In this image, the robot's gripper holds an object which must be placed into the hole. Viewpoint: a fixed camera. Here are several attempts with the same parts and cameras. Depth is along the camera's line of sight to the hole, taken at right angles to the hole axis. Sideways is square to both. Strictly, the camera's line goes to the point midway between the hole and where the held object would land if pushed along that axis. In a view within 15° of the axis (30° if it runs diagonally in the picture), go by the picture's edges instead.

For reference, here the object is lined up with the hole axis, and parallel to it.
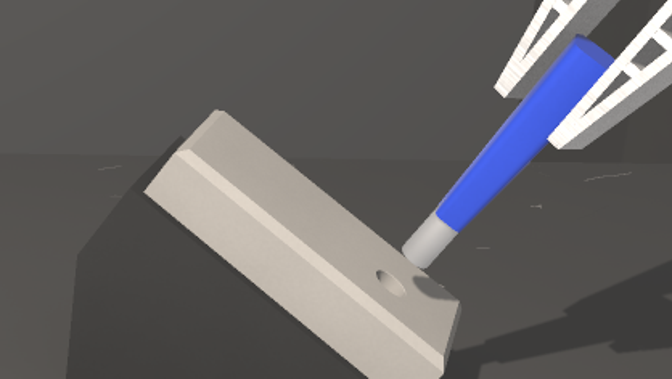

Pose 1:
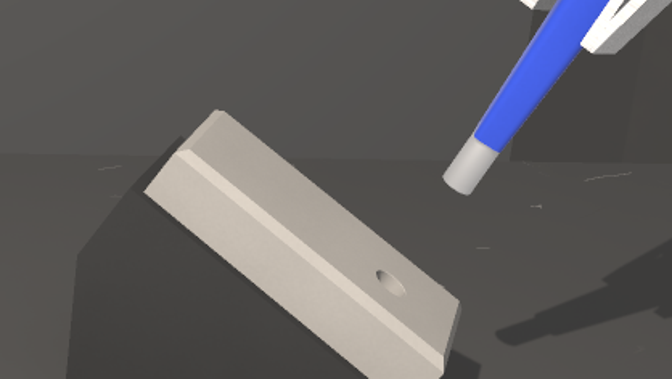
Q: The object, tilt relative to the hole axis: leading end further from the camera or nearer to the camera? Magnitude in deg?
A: 1 degree nearer

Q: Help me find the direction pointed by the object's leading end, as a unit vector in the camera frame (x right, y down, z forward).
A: [-0.47, 0.82, 0.32]

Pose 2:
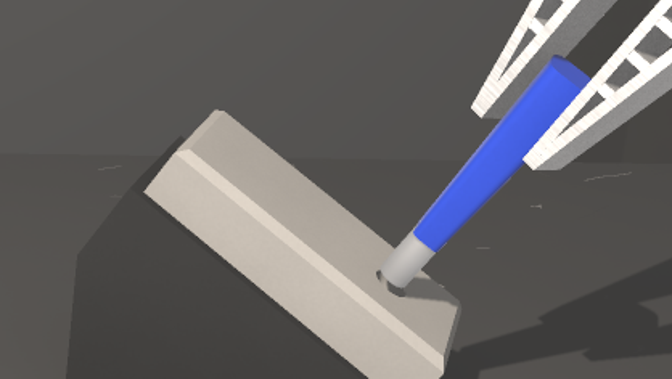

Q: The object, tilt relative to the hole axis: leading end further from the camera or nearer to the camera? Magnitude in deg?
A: 0 degrees

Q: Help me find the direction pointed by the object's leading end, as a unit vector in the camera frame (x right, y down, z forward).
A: [-0.54, 0.76, 0.36]

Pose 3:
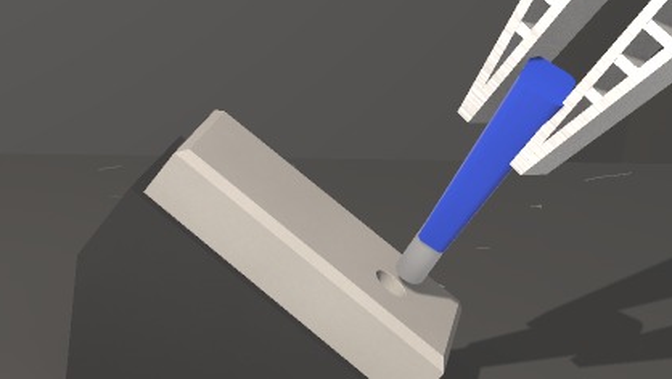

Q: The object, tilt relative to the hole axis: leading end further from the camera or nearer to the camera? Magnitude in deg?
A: 16 degrees further

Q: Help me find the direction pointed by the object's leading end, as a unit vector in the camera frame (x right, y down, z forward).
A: [-0.33, 0.75, 0.57]

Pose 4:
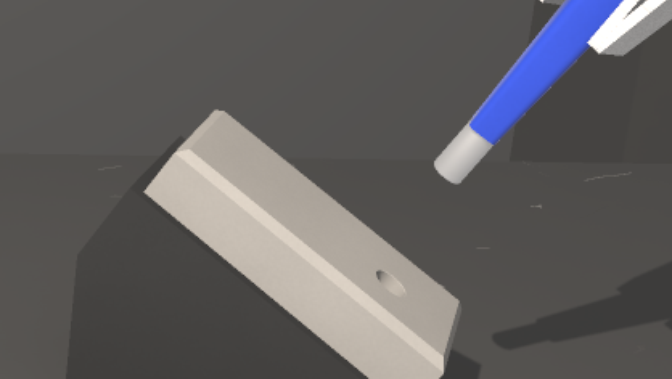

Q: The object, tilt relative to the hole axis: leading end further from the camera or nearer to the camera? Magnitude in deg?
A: 0 degrees

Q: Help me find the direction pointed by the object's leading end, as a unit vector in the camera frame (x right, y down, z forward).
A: [-0.54, 0.76, 0.36]

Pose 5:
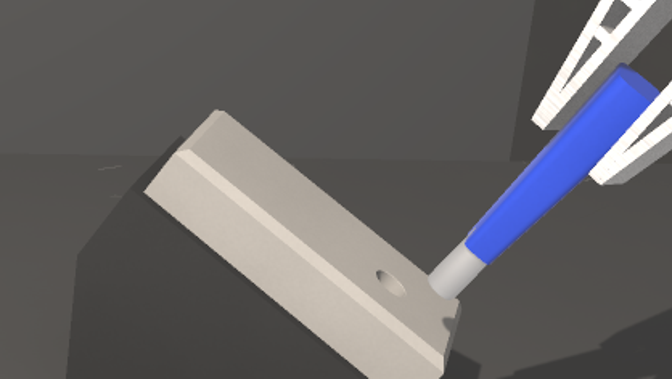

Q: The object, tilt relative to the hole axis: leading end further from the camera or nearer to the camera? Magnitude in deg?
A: 0 degrees

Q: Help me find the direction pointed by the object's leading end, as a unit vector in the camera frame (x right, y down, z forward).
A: [-0.56, 0.74, 0.38]

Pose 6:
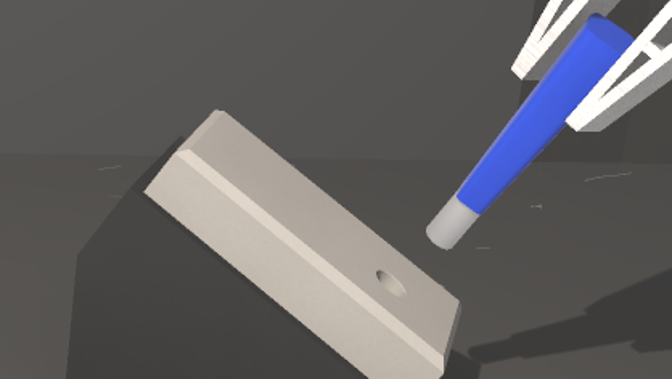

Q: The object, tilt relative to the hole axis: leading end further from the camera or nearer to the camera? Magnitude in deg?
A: 7 degrees further

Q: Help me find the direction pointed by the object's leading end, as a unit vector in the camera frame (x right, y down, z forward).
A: [-0.46, 0.76, 0.46]

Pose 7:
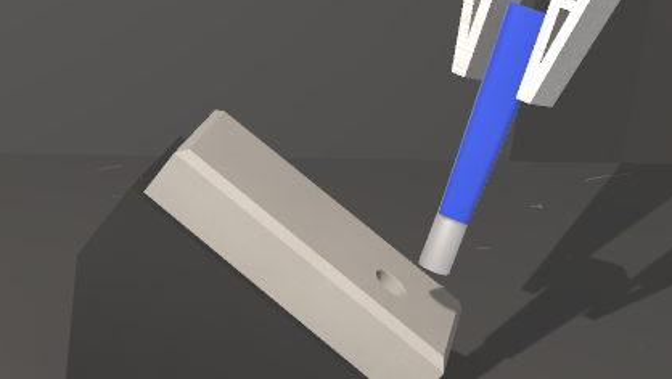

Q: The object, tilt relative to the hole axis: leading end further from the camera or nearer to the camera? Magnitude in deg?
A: 9 degrees nearer

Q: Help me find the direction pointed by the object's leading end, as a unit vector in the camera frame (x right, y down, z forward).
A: [-0.33, 0.94, 0.10]
